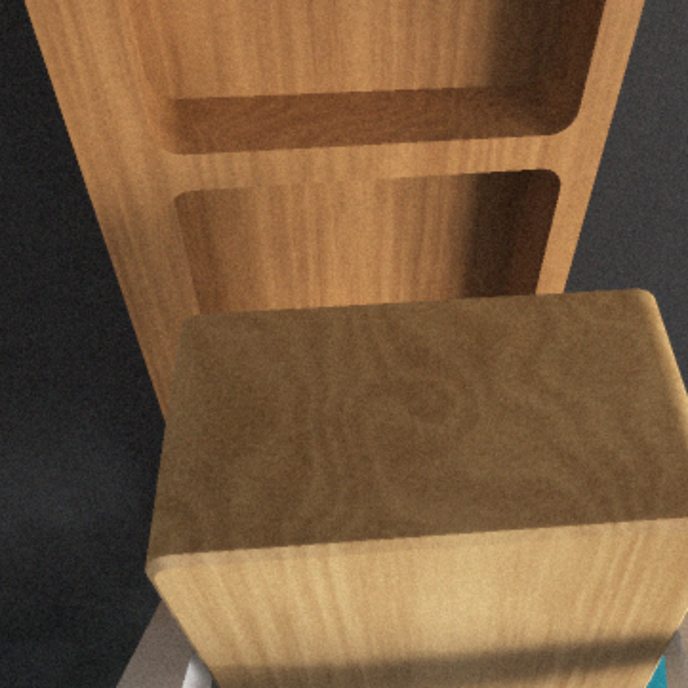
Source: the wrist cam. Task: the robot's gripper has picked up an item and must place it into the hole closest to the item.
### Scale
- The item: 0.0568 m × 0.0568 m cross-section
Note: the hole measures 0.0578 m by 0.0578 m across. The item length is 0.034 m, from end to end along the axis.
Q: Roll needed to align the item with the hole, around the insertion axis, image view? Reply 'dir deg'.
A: cw 5

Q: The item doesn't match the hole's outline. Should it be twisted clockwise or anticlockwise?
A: clockwise

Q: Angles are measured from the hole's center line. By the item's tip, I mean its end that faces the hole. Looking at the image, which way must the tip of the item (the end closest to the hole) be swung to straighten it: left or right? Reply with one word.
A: left

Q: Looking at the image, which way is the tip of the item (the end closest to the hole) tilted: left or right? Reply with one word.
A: right

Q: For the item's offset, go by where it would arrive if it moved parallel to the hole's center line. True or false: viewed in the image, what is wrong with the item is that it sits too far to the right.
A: True

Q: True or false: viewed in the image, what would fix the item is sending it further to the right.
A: False

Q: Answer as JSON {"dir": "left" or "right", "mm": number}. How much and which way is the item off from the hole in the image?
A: {"dir": "right", "mm": 3.4}

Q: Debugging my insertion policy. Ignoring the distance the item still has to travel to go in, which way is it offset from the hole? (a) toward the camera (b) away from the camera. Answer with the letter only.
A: a

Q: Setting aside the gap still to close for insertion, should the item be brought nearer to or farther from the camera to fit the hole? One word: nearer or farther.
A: farther

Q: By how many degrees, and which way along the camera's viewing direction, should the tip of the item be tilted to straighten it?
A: 4° toward the camera

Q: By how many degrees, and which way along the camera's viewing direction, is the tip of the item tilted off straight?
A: 4° away from the camera

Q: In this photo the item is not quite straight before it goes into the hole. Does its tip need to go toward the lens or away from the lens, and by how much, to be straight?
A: Toward the lens, 4°
